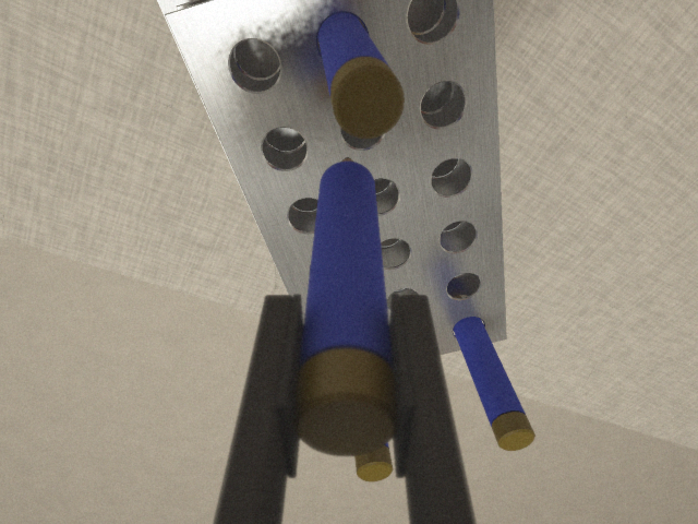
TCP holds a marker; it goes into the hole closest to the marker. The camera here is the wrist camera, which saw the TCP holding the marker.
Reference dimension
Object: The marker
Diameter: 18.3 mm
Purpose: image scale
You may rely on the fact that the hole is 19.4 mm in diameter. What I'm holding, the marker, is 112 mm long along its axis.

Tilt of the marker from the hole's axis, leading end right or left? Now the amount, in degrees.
Right, 5°

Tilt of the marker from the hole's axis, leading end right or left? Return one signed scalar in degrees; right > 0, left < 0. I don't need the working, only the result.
5

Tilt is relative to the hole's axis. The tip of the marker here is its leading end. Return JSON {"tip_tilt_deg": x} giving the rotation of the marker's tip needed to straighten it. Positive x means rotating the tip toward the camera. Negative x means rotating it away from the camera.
{"tip_tilt_deg": 2}

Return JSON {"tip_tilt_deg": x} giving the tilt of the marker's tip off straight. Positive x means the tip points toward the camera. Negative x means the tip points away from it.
{"tip_tilt_deg": -2}

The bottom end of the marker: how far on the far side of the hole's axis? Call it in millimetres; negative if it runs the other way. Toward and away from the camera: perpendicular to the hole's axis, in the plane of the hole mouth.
-3.5
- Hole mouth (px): [363, 128]
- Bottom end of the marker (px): [347, 159]
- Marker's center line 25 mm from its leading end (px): [347, 190]
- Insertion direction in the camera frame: [-0.10, -0.60, 0.79]
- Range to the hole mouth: 20.3 cm
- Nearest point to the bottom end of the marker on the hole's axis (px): [373, 160]
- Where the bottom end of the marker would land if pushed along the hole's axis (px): [340, 126]
